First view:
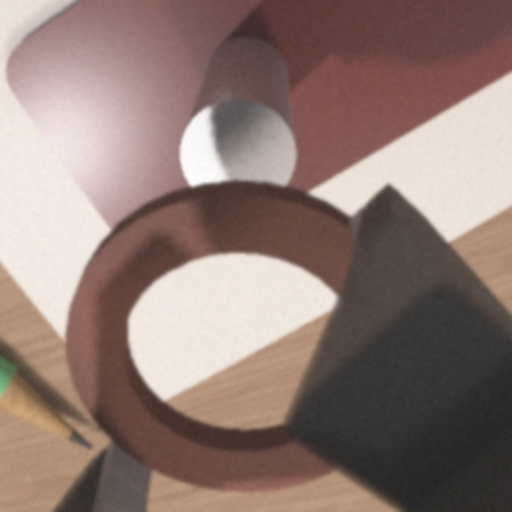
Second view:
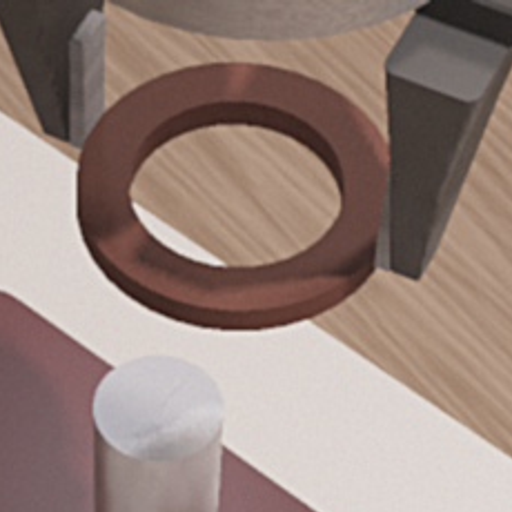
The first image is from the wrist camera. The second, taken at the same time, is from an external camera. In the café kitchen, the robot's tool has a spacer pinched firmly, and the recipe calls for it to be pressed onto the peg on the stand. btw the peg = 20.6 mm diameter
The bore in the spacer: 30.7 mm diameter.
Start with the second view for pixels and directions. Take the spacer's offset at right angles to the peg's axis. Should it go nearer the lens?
Yes

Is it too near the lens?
No

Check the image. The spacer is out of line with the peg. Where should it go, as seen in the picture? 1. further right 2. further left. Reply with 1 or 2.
2

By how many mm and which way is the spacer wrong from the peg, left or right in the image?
10.0 mm right

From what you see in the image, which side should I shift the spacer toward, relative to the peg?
The left
